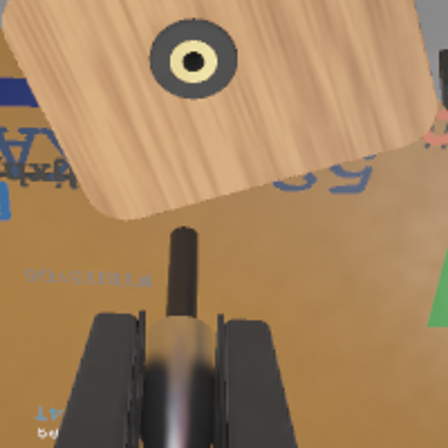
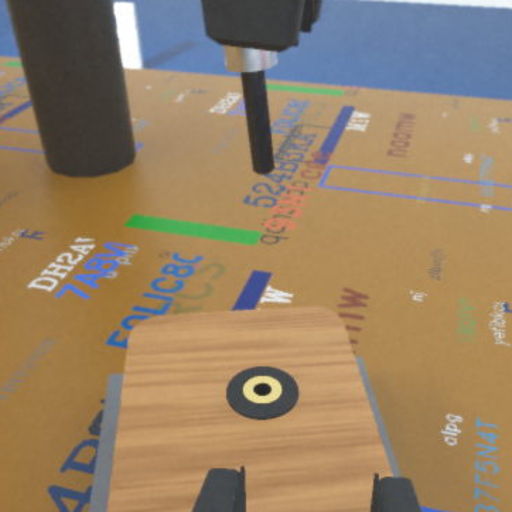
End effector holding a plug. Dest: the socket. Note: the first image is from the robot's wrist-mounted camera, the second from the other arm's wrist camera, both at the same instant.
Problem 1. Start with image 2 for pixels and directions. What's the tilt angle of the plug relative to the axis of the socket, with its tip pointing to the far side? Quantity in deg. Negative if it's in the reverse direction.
-2
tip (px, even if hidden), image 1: [184, 233]
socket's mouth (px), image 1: [193, 61]
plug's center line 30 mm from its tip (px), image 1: [177, 423]
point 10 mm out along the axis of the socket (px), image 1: [192, 86]
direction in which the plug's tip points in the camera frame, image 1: [0.07, -0.62, 0.78]
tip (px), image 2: [264, 171]
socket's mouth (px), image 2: [262, 389]
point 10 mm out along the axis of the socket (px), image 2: [262, 358]
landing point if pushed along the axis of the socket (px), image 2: [266, 387]
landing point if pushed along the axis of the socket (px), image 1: [189, 58]
